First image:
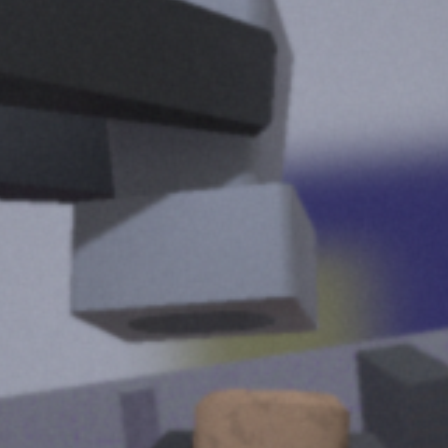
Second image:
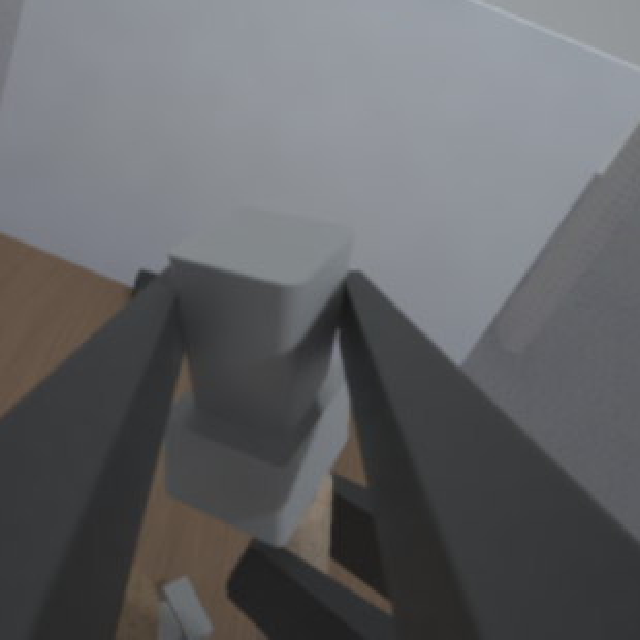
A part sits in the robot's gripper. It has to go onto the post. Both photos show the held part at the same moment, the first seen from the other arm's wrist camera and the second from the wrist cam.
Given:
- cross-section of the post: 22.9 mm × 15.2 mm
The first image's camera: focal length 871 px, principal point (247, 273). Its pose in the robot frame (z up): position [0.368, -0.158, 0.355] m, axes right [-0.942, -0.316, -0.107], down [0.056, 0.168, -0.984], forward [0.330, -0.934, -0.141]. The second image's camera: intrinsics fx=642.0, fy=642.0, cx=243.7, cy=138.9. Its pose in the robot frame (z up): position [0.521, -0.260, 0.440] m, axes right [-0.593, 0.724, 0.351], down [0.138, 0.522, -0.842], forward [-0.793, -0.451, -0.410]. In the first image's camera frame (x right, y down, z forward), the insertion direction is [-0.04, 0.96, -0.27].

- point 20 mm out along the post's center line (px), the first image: (275, 266)
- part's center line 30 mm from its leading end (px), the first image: (199, 147)
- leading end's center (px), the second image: (261, 463)
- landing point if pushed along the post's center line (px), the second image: (260, 512)
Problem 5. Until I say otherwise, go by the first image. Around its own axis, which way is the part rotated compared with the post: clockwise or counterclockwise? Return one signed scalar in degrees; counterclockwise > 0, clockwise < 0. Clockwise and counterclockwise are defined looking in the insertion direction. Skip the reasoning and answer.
-9
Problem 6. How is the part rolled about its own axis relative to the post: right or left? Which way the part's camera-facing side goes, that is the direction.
left
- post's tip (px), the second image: (295, 481)
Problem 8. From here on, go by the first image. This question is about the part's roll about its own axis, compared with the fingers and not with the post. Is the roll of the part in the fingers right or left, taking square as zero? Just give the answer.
left
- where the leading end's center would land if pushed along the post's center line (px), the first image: (197, 397)
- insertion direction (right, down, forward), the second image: [-0.01, 0.98, 0.18]
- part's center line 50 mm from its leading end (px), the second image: (265, 242)
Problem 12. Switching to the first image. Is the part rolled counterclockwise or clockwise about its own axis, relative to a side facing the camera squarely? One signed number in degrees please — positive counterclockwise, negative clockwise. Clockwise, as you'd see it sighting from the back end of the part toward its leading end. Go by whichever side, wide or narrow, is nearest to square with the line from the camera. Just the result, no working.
-15
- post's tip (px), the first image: (272, 395)
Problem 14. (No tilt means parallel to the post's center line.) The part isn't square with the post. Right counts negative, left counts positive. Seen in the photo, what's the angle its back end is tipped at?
3°
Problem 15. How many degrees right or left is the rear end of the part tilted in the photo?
3° left.
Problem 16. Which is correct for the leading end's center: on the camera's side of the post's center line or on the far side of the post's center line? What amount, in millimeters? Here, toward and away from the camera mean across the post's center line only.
far side, 6 mm
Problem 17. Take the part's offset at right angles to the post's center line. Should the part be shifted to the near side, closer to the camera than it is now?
Yes
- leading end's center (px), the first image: (201, 323)
